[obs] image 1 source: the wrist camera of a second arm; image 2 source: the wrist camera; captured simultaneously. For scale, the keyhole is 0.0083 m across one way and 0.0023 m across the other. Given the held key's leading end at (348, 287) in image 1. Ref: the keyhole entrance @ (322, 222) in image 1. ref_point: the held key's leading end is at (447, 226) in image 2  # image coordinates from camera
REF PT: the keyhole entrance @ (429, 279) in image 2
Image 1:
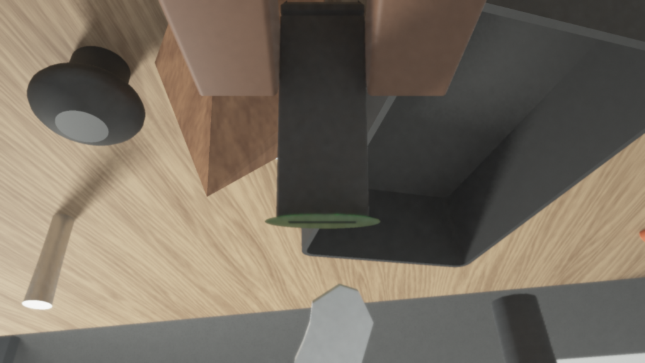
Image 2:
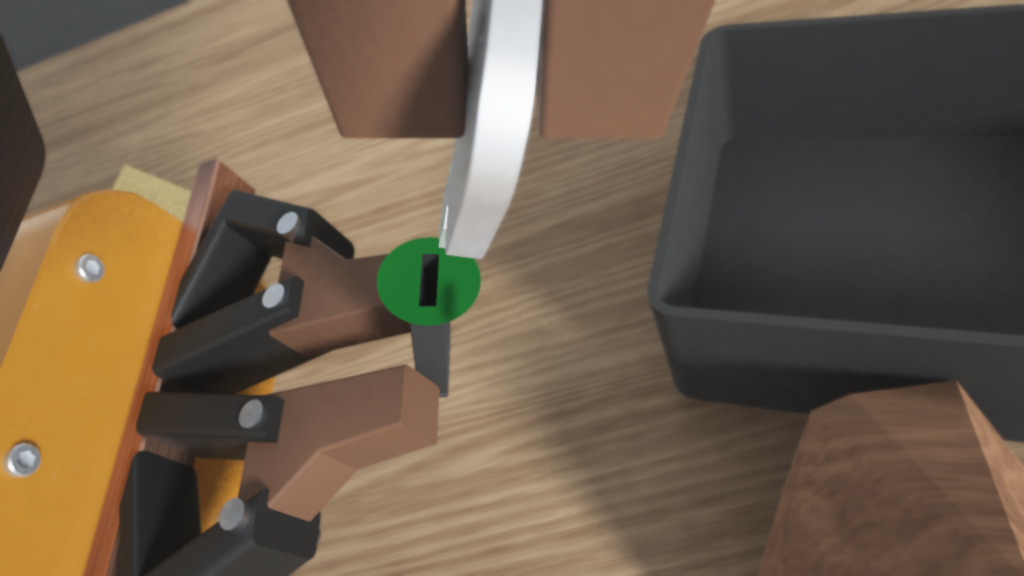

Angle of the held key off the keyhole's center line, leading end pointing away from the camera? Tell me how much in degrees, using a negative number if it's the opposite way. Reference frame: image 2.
18

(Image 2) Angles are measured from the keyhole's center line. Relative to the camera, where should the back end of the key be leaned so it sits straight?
Away from the camera

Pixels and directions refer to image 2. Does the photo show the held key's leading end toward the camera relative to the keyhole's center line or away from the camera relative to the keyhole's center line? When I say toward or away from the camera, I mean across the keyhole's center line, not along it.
Away

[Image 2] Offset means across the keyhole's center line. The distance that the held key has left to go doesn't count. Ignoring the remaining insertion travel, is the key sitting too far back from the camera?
Yes.

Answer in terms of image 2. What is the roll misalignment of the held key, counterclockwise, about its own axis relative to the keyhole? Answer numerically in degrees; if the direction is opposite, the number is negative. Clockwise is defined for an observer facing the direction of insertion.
-3

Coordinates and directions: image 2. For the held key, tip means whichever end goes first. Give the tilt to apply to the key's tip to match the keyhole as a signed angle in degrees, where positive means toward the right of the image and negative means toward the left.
+5°

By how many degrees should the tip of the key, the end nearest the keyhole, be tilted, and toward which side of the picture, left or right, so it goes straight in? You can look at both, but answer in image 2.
5° to the right

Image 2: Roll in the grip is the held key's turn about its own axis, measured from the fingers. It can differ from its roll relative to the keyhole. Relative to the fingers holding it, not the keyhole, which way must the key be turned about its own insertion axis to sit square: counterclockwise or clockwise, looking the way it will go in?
Counterclockwise

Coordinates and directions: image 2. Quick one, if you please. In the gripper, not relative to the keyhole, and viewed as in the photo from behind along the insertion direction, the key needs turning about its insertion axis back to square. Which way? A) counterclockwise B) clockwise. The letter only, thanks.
A
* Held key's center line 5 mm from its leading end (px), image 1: (336, 327)
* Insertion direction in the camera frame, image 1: [0.00, -0.98, 0.21]
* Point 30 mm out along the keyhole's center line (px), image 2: (418, 121)
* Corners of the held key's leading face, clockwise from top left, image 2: (440, 217), (456, 219), (454, 236), (439, 234)
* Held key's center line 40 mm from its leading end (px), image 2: (494, 61)
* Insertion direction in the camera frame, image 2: [-0.06, 0.51, 0.86]
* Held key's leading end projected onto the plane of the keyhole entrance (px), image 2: (448, 260)
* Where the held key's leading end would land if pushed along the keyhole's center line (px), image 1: (348, 224)
